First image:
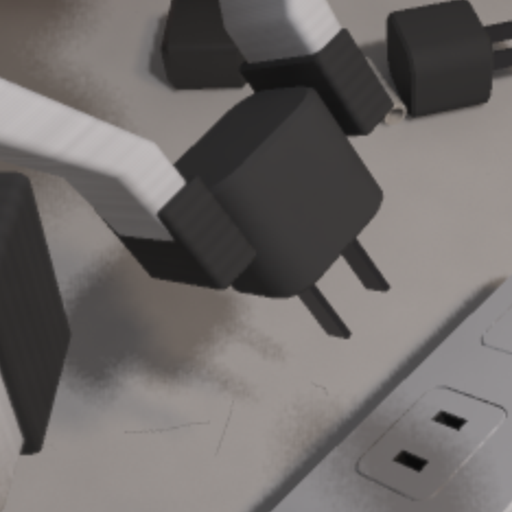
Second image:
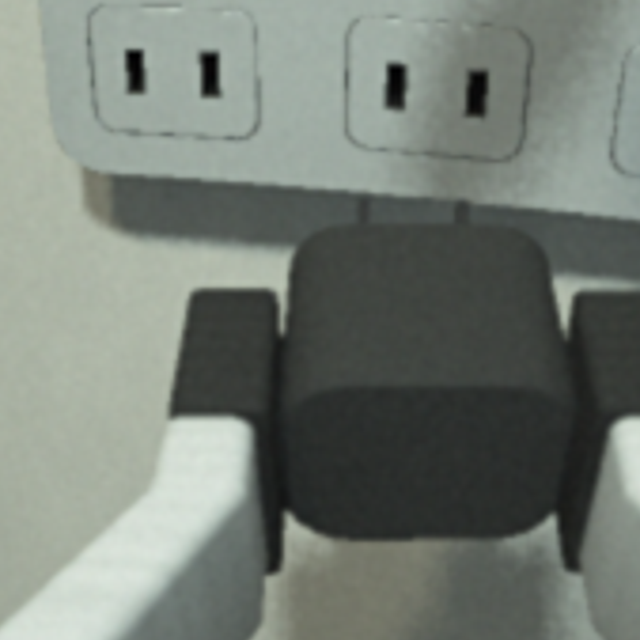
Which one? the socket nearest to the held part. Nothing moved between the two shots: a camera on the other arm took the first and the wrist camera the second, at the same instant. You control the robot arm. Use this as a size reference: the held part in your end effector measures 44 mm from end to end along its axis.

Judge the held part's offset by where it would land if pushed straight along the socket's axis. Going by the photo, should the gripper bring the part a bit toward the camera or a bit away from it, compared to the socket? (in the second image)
A bit toward the camera, 5 mm.

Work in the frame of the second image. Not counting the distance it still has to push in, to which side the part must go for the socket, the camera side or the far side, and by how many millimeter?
To the camera side, 5 mm.

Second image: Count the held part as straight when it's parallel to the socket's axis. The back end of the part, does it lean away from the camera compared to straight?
Yes

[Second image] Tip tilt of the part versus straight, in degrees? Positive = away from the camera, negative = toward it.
-5°

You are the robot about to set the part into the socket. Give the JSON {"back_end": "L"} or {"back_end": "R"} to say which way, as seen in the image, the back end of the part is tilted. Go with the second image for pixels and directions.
{"back_end": "R"}

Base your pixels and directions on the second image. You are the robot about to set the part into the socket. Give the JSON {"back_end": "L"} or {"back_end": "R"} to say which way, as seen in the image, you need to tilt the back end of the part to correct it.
{"back_end": "L"}
